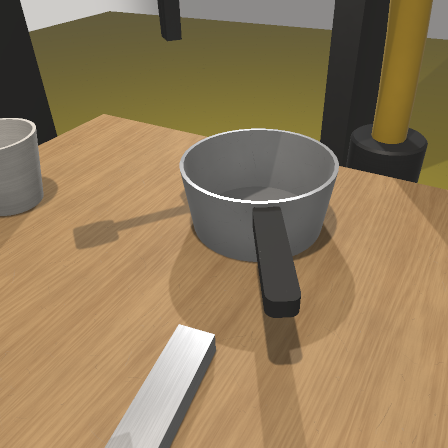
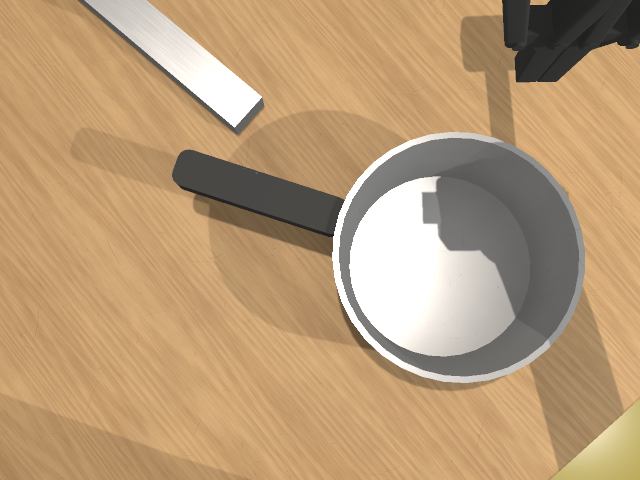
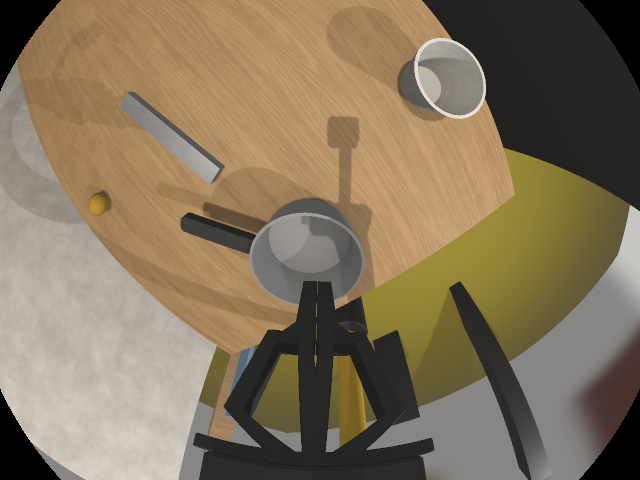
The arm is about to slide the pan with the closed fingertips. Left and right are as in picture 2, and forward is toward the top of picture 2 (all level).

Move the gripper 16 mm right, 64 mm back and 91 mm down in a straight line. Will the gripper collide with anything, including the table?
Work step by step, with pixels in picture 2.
Path of the gripper's tip: (536, 69) to (518, 247)
Height above the table: 175 mm to 84 mm
Nothing is in the way.
Answer: No.
